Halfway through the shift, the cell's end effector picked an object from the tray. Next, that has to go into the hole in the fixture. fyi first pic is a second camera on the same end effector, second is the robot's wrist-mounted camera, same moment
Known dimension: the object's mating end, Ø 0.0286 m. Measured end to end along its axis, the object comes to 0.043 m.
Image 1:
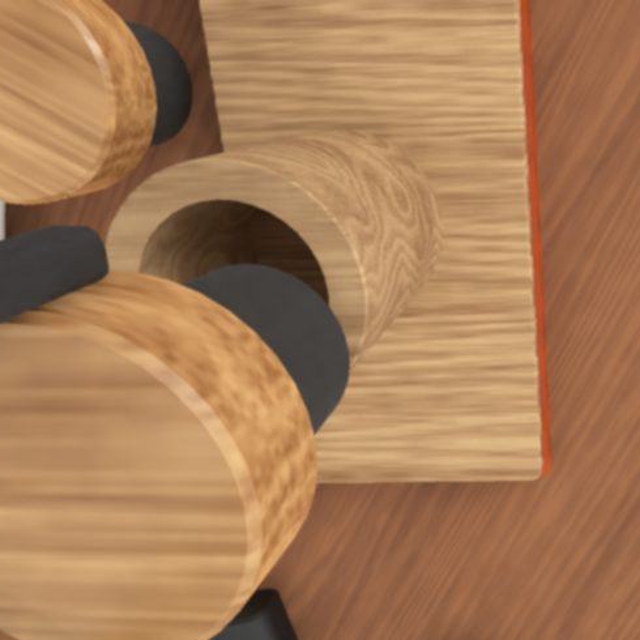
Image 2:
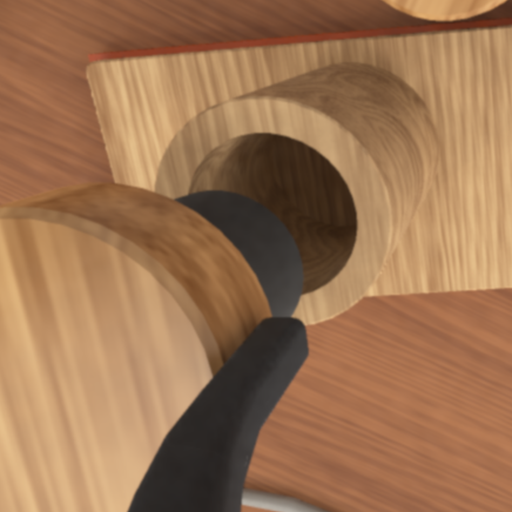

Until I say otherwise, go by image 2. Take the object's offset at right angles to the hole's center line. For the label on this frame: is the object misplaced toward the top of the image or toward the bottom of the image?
Bottom
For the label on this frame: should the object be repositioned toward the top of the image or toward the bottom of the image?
Top
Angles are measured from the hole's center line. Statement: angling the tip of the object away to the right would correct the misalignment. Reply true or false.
false
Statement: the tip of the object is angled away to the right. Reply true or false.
true
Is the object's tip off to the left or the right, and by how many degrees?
The right, 2°
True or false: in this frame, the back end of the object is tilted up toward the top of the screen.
True
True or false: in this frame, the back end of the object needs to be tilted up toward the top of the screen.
False
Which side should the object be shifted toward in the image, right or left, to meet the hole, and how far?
Right, 6.2 mm
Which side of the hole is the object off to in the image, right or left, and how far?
Left, 6.2 mm
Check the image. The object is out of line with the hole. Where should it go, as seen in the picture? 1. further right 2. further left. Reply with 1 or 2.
1
